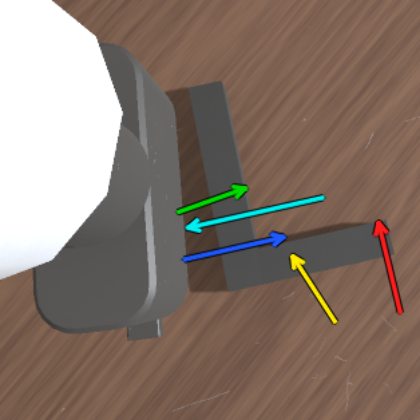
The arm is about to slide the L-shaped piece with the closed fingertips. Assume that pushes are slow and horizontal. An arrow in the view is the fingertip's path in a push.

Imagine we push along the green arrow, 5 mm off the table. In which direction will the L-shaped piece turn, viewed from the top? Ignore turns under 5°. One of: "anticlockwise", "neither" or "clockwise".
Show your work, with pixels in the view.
The push goes from (178, 212) to (245, 188).
In the view, it goes mostly right.
The center of mass is at (264, 210).
The push's line passes above the center of mass.
Pushing right, above the center of mass, turns it clockwise.
Answer: clockwise
